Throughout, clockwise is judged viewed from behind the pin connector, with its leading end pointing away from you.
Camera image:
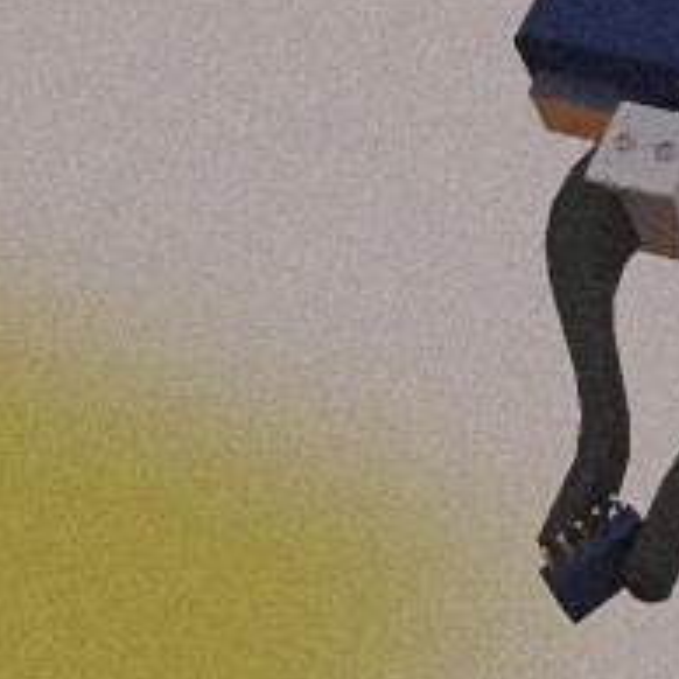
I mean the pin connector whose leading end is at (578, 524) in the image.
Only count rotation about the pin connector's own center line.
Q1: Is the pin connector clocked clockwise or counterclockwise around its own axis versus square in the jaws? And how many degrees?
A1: counterclockwise, 32 degrees
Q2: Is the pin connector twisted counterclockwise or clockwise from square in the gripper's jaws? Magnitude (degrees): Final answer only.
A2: counterclockwise, 32 degrees
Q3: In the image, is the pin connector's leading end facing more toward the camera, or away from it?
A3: toward
